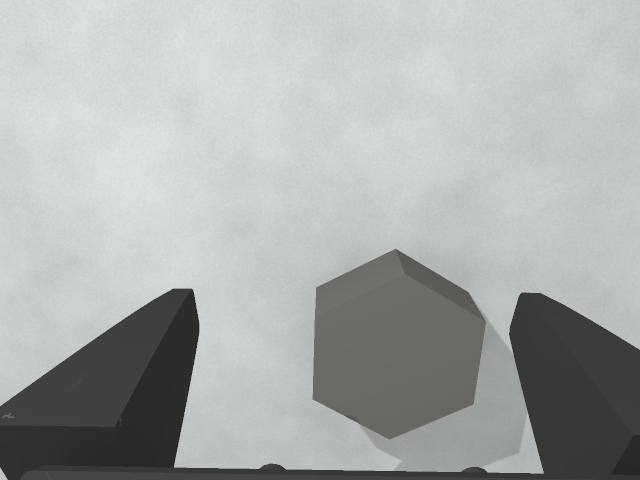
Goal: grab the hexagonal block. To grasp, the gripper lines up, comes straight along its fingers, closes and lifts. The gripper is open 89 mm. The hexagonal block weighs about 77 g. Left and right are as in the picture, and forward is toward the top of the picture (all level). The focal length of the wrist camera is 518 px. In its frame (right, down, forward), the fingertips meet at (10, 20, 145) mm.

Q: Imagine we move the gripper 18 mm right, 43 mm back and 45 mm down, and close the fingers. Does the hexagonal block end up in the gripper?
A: Yes

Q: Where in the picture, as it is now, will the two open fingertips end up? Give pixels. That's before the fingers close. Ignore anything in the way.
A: (279, 354) and (509, 357)

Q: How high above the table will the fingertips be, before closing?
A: 19 mm

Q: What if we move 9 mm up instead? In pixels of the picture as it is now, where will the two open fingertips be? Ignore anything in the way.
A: (188, 324) and (526, 329)

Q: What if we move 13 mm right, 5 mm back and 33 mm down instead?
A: (259, 275) and (518, 279)
